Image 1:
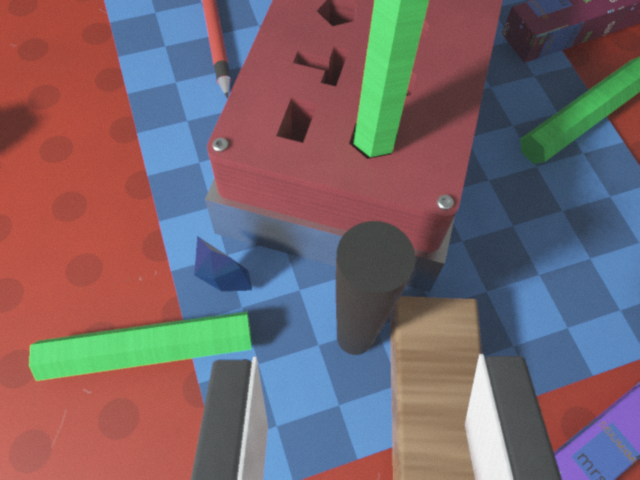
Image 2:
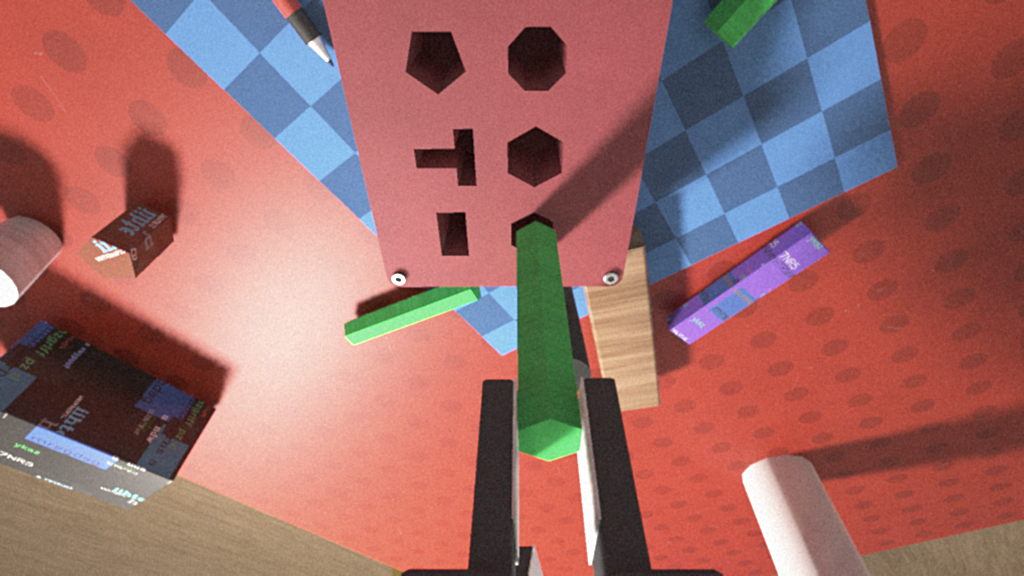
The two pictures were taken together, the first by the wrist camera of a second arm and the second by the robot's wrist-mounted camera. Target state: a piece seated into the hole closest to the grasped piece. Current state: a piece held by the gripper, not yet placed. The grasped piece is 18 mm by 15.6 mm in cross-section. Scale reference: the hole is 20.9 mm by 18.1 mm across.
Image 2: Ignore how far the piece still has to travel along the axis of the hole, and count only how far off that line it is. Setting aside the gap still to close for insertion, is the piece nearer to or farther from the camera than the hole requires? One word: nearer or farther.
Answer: farther

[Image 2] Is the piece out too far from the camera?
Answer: Yes

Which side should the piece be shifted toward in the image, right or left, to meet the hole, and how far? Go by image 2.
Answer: Left, 0.9 mm

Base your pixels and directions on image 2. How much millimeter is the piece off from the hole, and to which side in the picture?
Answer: 0.9 mm to the right

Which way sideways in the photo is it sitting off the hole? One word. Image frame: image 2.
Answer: right
